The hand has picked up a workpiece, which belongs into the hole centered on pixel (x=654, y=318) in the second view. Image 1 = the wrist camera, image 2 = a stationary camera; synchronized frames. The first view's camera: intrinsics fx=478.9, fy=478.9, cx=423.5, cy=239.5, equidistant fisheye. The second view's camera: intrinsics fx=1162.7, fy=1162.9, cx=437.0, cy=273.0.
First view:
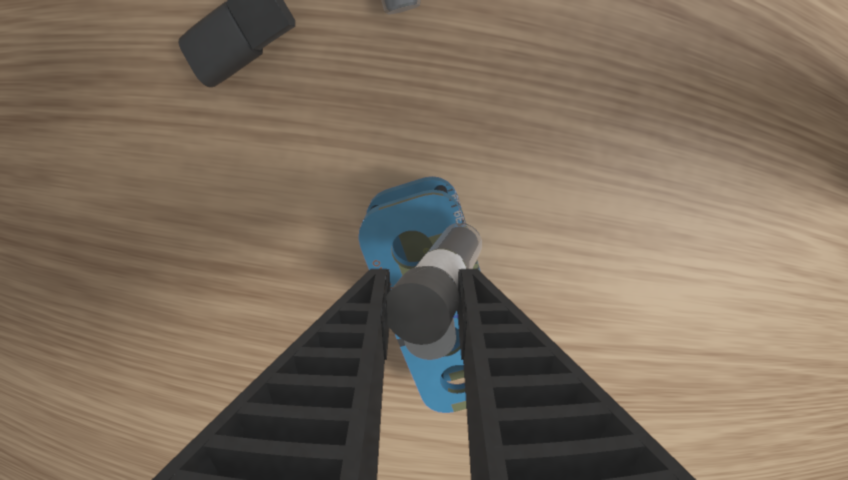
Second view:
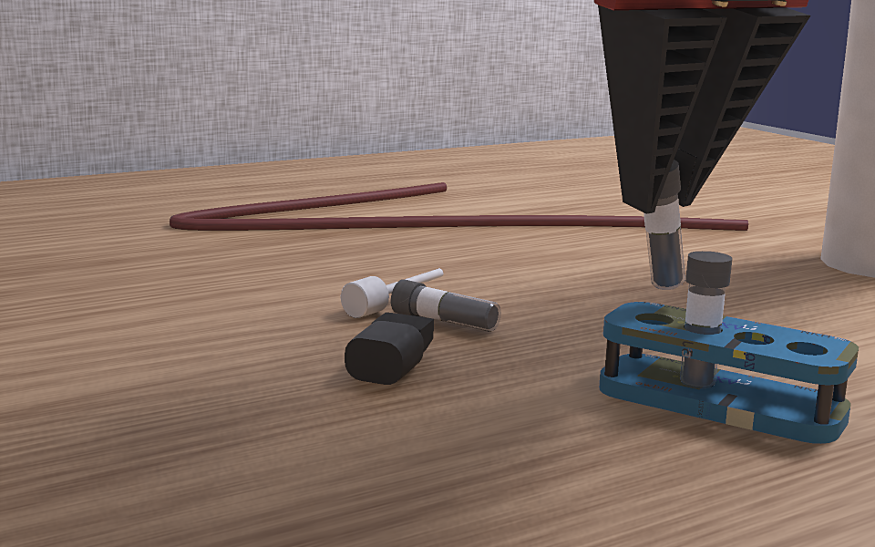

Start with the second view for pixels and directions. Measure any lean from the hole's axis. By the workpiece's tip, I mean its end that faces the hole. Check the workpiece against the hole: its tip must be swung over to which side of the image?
Left

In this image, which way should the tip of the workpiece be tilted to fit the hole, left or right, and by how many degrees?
Left, 9 degrees

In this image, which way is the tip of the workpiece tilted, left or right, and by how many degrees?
Right, 9 degrees

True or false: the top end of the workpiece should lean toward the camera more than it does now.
False

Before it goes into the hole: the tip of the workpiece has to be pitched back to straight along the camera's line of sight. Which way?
Toward the lens

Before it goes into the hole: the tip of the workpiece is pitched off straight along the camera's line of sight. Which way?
Away from the lens

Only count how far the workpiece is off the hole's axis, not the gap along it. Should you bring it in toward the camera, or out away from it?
In toward the camera

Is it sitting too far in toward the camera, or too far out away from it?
Too far out away from it

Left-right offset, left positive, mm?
-4.0 mm
